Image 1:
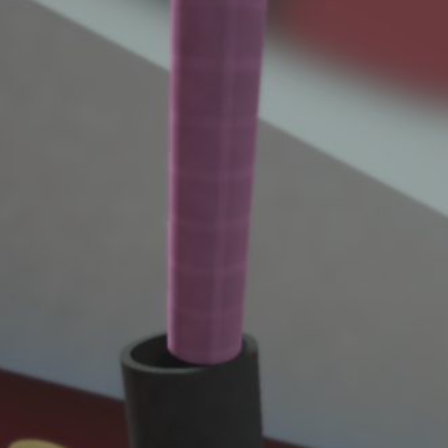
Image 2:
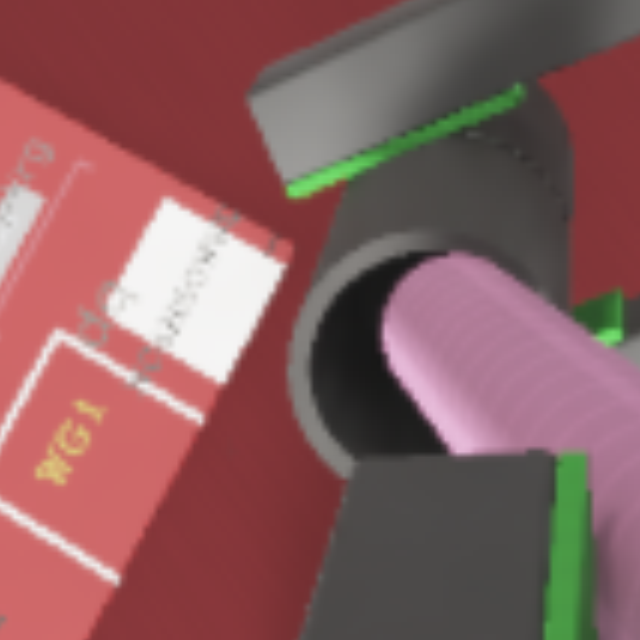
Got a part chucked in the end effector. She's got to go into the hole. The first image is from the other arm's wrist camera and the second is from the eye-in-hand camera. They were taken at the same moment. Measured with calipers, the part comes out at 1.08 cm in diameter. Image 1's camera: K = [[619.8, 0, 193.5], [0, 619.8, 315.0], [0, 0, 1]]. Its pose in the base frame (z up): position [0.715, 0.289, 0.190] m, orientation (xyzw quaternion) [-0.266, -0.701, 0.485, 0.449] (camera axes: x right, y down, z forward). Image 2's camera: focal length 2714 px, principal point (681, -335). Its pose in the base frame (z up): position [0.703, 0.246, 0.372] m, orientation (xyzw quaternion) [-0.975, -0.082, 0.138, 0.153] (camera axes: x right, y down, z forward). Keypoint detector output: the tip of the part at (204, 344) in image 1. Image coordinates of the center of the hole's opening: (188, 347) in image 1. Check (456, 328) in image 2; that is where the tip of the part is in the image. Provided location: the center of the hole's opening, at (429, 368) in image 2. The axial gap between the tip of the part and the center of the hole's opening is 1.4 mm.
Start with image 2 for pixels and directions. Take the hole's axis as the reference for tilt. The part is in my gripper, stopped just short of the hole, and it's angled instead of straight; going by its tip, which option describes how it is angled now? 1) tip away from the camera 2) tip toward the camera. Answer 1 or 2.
1
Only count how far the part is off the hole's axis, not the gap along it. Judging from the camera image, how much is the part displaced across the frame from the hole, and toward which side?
1.5 mm toward the right
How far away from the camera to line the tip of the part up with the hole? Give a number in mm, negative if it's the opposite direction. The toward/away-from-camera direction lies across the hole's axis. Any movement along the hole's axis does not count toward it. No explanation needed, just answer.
3.7
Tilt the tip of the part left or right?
Right
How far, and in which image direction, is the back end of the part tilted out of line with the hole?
8° to the right
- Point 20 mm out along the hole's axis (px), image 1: (177, 216)
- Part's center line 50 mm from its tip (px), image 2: (559, 430)
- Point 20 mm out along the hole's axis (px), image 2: (412, 461)
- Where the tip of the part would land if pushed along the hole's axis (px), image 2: (457, 323)
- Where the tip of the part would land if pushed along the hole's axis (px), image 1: (205, 353)
